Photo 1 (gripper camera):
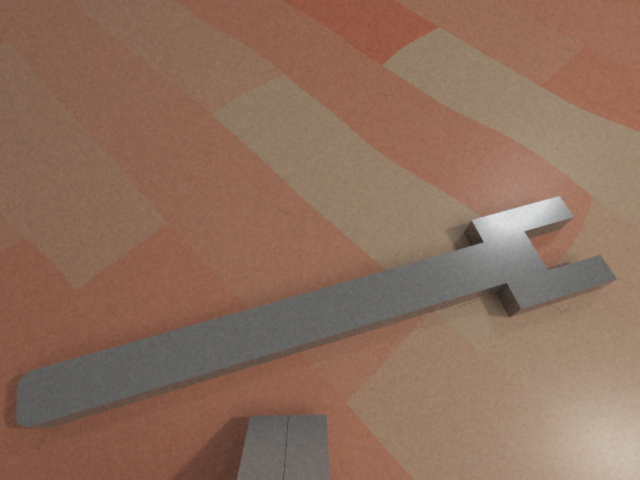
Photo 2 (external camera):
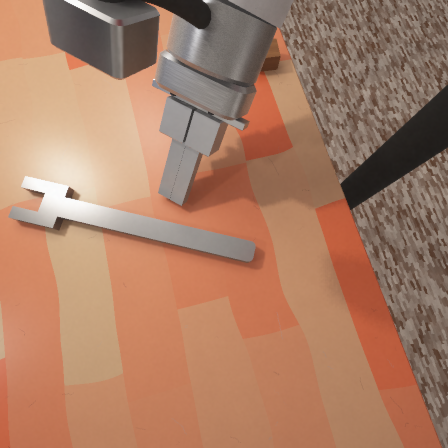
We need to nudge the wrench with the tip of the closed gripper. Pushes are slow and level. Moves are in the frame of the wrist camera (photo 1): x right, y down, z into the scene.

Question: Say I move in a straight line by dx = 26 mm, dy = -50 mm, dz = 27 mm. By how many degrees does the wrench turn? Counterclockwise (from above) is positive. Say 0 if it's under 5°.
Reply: -14

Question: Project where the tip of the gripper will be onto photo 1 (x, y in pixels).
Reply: (354, 285)

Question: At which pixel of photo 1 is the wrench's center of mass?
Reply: (356, 306)
